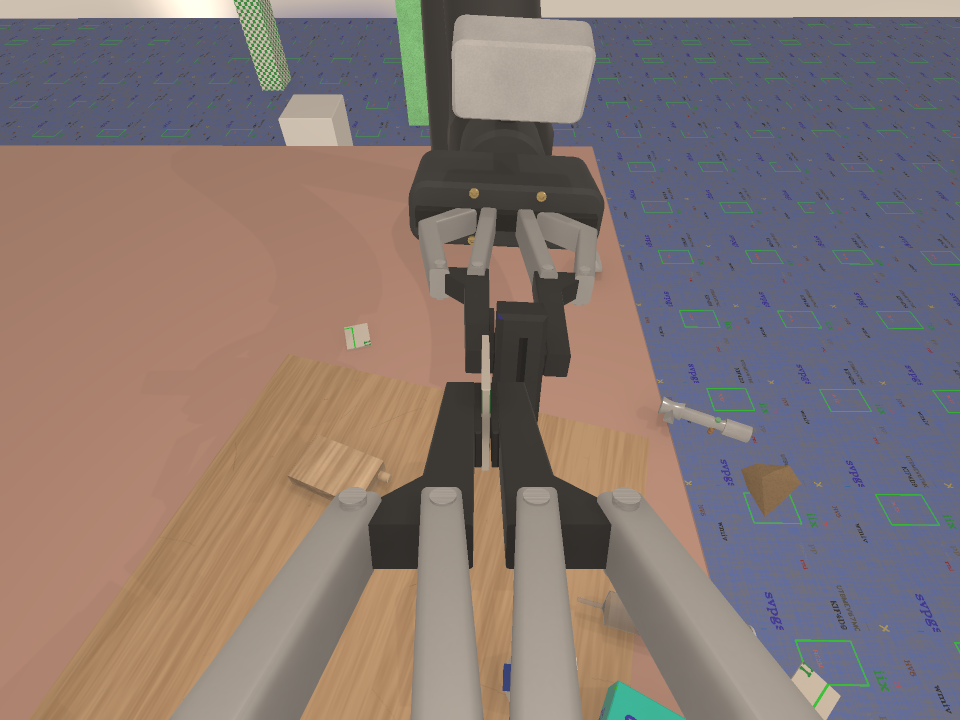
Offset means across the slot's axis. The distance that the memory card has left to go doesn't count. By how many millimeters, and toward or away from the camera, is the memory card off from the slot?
4.5 mm toward the camera.
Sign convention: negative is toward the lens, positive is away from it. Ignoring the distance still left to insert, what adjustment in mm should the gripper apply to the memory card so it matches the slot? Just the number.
4.5
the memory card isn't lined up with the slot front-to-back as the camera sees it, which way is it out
forward, toward the camera
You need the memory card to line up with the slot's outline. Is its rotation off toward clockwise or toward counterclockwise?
It's off toward counterclockwise.
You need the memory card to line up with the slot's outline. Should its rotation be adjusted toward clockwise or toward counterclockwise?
It should be adjusted toward clockwise.
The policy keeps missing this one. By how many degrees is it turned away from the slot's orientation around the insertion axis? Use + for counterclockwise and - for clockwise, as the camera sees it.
2°
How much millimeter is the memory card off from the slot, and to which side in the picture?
10.7 mm to the left
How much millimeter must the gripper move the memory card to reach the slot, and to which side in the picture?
10.7 mm to the right
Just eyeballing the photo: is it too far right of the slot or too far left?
It's too far left.
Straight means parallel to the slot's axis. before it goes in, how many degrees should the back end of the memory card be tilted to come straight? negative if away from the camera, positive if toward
+5°
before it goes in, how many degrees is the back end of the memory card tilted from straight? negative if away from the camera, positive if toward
-5°
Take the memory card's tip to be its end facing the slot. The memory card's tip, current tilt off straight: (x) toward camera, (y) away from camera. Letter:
x
